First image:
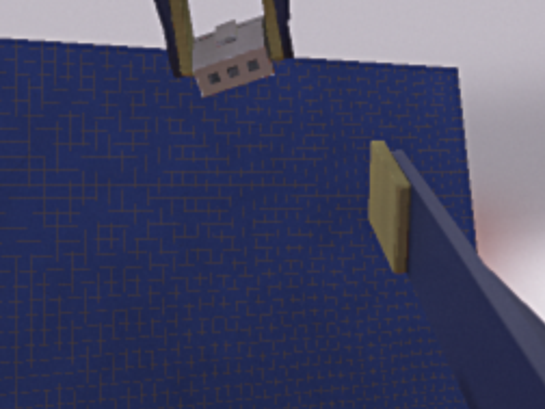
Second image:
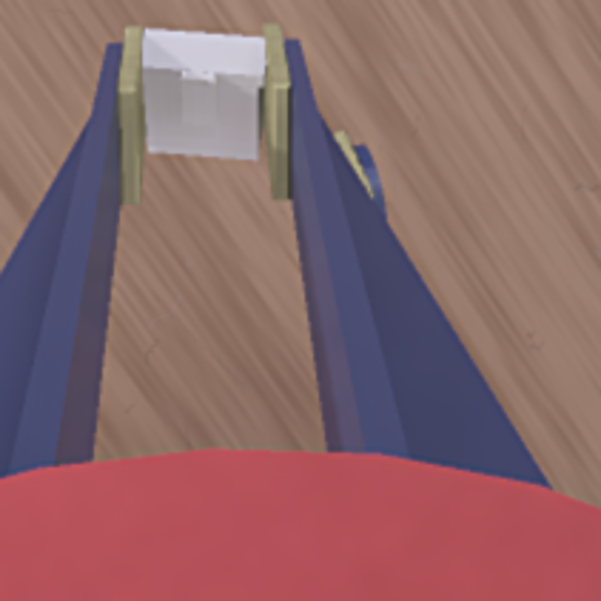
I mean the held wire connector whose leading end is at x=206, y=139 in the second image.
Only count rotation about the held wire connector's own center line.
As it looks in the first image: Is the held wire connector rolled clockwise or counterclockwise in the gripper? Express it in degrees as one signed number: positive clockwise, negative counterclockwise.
-9
